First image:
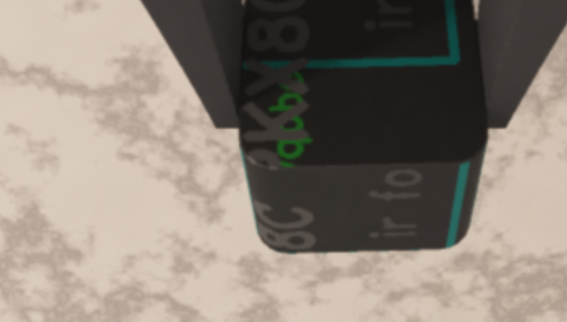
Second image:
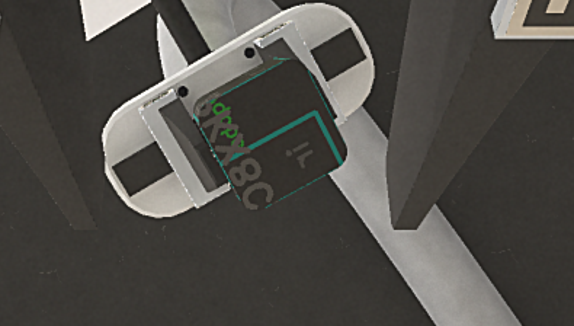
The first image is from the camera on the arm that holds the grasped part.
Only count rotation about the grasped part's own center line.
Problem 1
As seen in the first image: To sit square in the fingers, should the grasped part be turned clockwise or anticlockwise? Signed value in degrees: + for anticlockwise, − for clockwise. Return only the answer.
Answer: -2
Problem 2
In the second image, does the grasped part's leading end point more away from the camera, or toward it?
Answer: toward
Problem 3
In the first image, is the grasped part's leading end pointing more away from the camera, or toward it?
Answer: away
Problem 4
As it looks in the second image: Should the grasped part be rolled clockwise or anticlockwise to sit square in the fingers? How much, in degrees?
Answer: anticlockwise, 2 degrees
